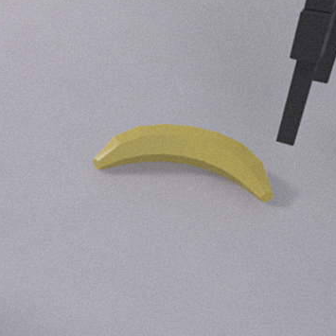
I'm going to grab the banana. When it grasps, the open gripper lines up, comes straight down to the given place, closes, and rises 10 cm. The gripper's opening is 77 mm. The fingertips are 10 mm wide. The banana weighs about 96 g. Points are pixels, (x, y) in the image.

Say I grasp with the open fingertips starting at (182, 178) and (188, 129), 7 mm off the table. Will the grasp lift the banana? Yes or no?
Yes
